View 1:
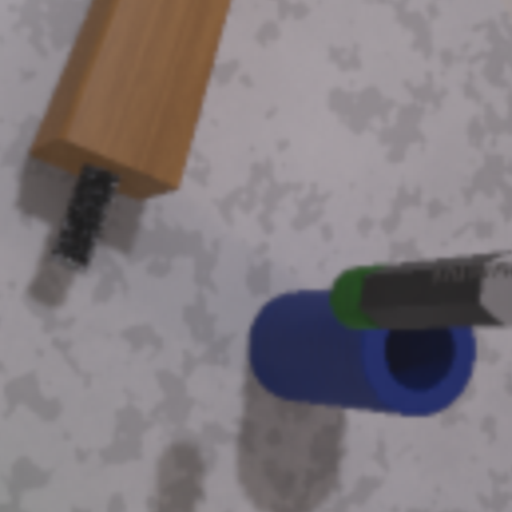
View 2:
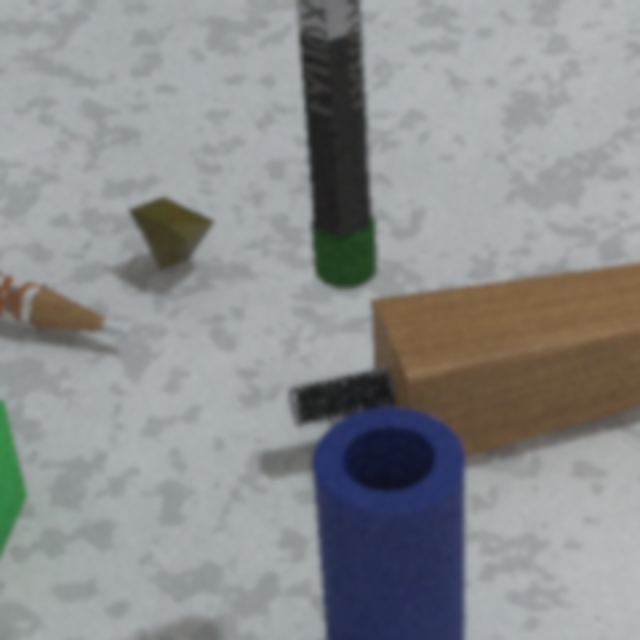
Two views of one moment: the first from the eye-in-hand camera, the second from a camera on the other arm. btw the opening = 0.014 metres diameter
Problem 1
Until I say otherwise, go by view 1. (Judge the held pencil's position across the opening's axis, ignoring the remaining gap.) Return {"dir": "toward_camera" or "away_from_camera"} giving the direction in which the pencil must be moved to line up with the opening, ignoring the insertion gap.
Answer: {"dir": "away_from_camera"}
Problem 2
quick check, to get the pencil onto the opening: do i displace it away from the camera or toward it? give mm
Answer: away from the camera, 22.0 mm
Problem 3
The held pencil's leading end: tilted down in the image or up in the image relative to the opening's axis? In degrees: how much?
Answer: down, 1°
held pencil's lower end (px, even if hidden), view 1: x=355, y=298
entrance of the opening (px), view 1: x=420, y=350
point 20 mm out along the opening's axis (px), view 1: x=487, y=353
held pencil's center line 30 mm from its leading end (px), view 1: x=459, y=291
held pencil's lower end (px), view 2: x=346, y=274
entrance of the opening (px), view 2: x=388, y=457
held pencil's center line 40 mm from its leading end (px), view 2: x=331, y=34
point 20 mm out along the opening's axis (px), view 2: x=384, y=355
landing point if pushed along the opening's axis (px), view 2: x=351, y=358
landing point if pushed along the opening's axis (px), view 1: x=306, y=300
